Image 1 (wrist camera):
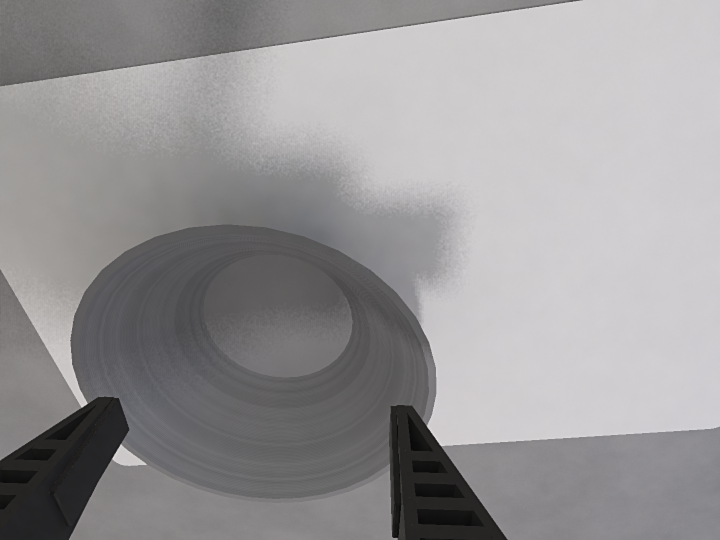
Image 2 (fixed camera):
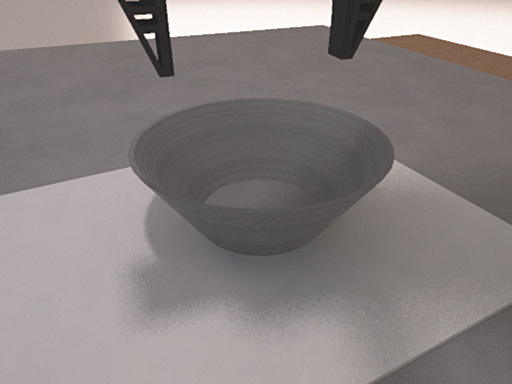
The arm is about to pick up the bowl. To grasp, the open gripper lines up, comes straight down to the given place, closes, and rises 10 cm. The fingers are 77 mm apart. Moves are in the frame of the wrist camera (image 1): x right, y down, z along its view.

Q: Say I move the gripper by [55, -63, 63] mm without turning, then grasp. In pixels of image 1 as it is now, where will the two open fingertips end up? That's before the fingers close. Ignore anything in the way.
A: [327, 220] and [508, 224]

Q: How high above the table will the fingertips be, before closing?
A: 32 mm

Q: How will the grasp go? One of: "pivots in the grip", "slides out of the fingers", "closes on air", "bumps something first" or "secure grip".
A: bumps something first

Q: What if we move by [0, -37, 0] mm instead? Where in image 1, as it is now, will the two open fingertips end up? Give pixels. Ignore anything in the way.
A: [125, 284] and [389, 290]

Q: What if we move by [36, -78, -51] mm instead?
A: [176, 68] and [612, 73]

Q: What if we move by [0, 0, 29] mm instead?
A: [167, 387] and [384, 393]

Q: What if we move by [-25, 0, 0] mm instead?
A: [39, 413] and [302, 421]

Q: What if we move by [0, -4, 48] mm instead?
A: [187, 366] and [381, 371]

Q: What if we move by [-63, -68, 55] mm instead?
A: [41, 206] and [226, 210]

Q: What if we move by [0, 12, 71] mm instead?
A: [207, 390] and [379, 395]
